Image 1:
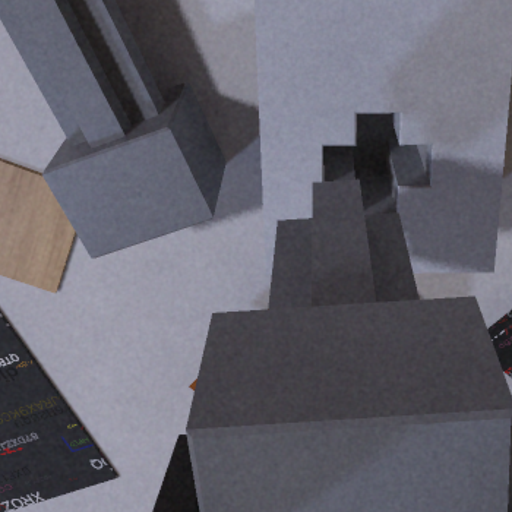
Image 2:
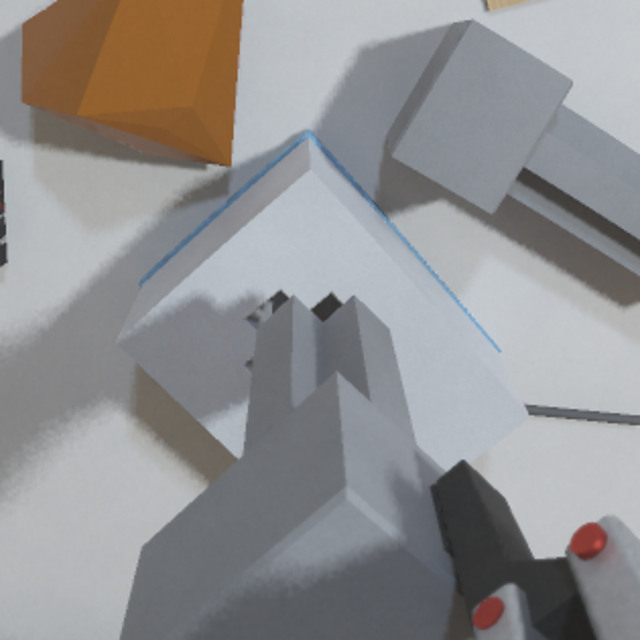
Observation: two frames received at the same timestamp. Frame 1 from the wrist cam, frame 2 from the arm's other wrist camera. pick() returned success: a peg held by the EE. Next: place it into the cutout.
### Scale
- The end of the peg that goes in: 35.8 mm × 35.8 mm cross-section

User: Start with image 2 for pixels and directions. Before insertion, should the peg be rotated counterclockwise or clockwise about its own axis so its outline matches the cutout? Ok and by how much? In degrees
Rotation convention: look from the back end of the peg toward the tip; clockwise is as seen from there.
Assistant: clockwise, 3.3°
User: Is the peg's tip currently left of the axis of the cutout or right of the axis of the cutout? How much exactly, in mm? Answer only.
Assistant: right, 5.9 mm
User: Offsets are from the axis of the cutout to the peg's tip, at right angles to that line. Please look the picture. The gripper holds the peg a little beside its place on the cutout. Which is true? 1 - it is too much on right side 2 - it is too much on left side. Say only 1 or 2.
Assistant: 1
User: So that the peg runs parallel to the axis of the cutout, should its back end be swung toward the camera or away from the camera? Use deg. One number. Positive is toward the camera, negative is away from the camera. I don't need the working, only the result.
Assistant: 0.3
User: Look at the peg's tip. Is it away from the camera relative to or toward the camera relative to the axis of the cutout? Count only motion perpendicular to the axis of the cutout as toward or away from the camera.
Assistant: toward
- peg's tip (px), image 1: [339, 237]
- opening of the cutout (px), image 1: [377, 166]
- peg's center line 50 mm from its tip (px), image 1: [344, 320]
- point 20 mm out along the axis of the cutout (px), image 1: [381, 187]
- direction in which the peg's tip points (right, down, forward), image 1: [-0.03, -0.43, 0.90]
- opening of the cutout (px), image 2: [302, 346]
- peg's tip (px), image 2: [323, 356]
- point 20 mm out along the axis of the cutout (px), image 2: [302, 371]
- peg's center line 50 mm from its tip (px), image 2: [328, 446]
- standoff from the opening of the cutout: 42.6 mm
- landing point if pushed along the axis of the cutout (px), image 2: [319, 302]
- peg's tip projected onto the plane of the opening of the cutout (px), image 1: [337, 187]
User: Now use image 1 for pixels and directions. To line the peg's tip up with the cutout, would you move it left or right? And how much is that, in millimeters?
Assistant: right, 14.6 mm
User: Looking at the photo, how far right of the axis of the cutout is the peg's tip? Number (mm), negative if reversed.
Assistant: -14.6
